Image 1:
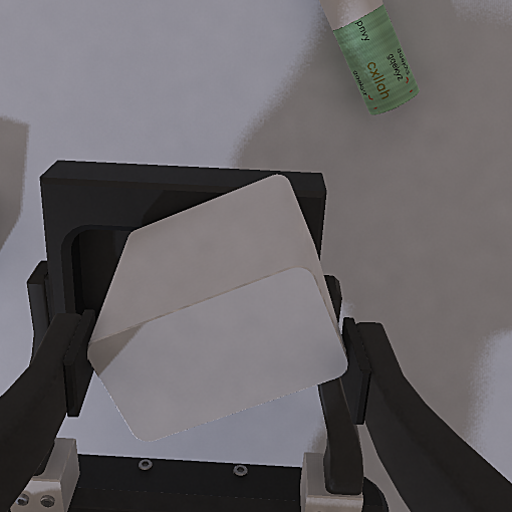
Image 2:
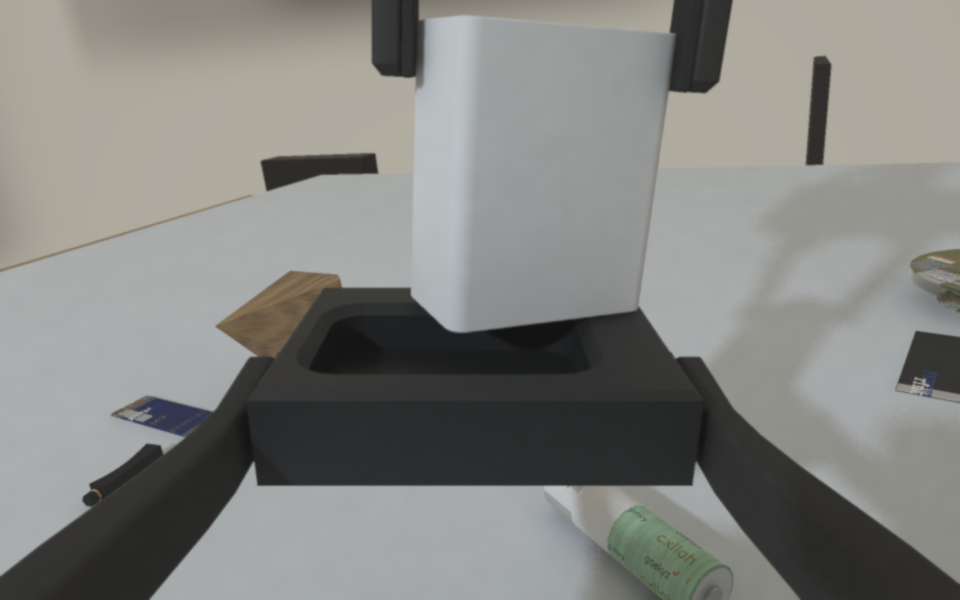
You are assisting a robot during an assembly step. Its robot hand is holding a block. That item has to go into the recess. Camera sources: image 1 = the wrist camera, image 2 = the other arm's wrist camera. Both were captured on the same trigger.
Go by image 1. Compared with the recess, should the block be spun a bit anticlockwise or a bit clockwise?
clockwise

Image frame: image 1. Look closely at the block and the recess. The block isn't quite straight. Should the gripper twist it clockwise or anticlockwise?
clockwise

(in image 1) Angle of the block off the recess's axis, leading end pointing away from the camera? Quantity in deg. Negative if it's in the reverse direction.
+1

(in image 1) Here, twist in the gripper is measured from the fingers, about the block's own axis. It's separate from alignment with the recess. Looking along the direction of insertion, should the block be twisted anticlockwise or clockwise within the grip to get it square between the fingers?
clockwise

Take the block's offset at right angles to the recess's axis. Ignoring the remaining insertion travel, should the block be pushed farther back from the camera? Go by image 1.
Yes.

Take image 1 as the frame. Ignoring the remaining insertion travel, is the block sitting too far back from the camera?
No.

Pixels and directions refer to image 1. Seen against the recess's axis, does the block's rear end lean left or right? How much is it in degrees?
3 deg right

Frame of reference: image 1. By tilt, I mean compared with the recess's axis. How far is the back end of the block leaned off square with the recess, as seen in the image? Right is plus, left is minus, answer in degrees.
3°

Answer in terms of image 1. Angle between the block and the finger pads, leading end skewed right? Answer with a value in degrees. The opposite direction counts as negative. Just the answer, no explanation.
0

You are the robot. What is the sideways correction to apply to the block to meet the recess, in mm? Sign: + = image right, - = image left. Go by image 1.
-10.9 mm

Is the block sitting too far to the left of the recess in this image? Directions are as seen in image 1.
No
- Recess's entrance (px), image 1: (164, 289)
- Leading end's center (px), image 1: (221, 245)
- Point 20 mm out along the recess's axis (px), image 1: (152, 330)
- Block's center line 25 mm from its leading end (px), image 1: (220, 292)
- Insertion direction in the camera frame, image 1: [0.04, -0.42, 0.91]
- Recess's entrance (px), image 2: (451, 333)
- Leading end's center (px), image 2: (524, 301)
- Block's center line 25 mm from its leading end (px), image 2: (534, 174)
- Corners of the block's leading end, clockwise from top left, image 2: (406, 292), (579, 276), (644, 310), (451, 335)
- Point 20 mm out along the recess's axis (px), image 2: (450, 224)
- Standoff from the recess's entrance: 1.3 mm
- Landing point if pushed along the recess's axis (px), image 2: (524, 307)
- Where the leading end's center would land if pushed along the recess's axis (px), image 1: (222, 243)
